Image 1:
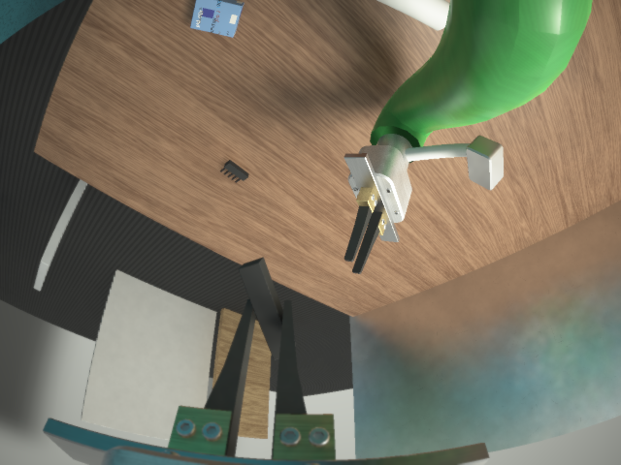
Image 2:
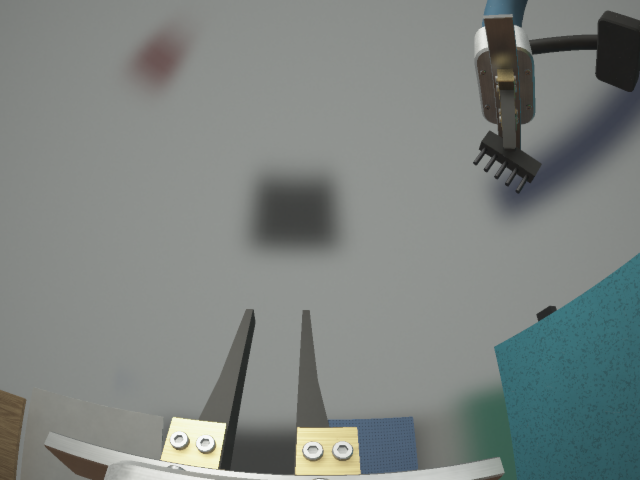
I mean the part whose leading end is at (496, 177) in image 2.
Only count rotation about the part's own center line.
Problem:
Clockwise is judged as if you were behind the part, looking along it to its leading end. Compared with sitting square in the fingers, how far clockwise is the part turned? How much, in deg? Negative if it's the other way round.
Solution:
-18.8
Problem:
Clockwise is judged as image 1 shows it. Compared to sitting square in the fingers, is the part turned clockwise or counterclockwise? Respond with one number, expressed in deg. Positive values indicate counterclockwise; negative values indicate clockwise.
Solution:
18.8
